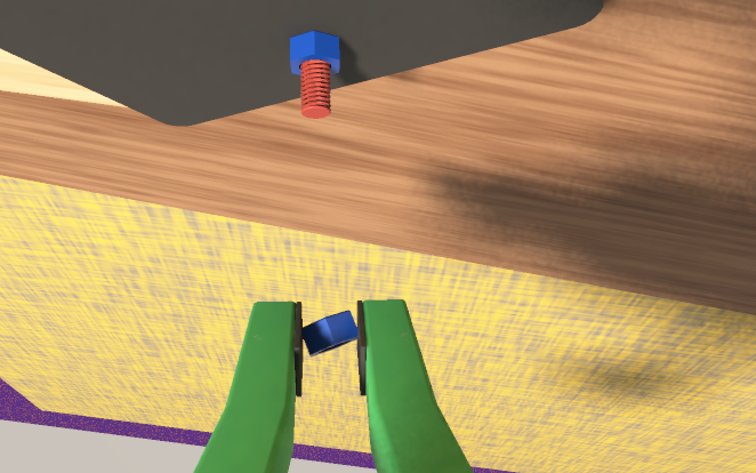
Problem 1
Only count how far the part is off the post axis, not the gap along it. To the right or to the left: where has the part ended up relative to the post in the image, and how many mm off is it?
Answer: To the right, 1.1 mm

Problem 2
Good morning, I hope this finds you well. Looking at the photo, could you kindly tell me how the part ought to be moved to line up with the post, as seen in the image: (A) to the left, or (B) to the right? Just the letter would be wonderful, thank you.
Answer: A

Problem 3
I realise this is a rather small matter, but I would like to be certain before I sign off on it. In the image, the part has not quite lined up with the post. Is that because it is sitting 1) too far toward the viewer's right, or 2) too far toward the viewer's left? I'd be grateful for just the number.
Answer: 1

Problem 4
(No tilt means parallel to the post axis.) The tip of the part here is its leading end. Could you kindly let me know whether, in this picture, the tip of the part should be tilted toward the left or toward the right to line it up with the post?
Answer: The tip should be tilted toward the right.

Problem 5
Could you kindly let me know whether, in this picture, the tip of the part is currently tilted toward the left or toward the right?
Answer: The tip is tilted toward the left.

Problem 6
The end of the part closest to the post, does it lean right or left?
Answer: It leans left.

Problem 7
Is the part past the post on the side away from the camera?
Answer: No
